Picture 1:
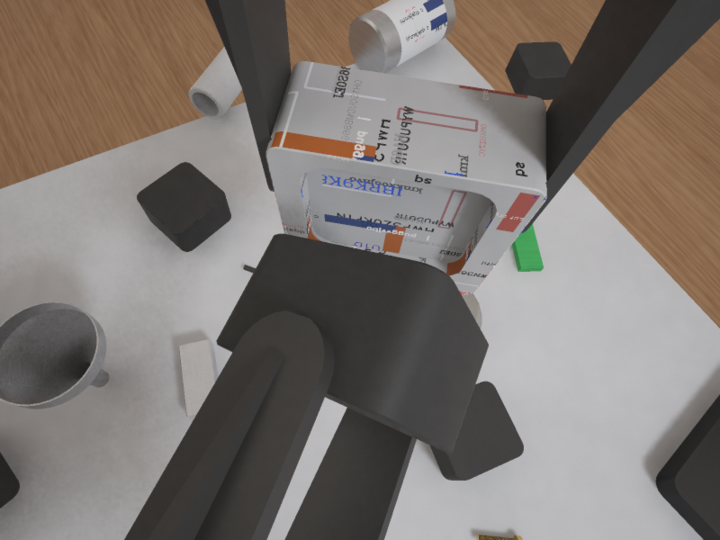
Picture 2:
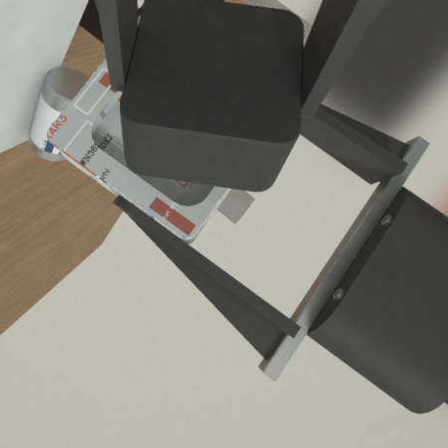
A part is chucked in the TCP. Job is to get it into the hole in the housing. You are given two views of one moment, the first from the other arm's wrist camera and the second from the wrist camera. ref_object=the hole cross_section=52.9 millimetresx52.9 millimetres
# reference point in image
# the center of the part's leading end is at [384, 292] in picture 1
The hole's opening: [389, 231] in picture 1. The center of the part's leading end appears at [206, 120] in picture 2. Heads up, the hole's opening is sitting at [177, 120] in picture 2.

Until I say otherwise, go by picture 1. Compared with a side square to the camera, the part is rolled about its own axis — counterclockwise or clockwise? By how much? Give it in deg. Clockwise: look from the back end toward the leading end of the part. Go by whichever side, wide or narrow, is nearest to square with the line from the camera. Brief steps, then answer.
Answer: Across its leading end, its midline runs from [315, 274] to [472, 315]
Square to the camera, that would run from [301, 255] to [470, 329]
So it's rolled about 30° counterclockwise
Answer: 30° counterclockwise
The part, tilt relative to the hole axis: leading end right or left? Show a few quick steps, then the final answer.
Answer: Leading end at [384, 292]
20 mm back along its center line: [352, 365]
If it were straight, that would be at [372, 369]
The difference has a component of 20.4 px left
At about 4.18 px/mm, that's 20.4 / 4.18 = 4.9 mm
Its back end leans asin(4.9 / 20) = 14° that way, so its leading end points right
Answer: right
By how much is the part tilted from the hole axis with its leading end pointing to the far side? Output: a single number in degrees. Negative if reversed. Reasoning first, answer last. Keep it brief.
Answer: If it were straight, the part would be seen about 68° from end-on
It's seen about 74° from end-on
Its back end leans 74 - 68 = 6° to the far side, so its leading end points to the near side
Answer: -6
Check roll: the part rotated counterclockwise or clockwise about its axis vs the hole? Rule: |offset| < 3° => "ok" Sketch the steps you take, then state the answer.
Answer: Across its leading end, its midline runs from [315, 274] to [472, 315]
Matched to the hole, that would run from [302, 257] to [471, 329]
So it's rolled about 28° counterclockwise
Answer: counterclockwise
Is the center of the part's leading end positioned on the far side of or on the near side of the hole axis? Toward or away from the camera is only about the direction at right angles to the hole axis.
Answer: near side
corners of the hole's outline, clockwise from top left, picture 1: [297, 163], [506, 197], [455, 279], [310, 255]
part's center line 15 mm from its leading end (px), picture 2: [211, 93]
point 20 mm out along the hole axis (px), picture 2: [176, 102]
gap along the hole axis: 25.0 mm
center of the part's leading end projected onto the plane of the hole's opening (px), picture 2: [203, 141]
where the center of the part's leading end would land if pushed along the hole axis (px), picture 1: [397, 209]
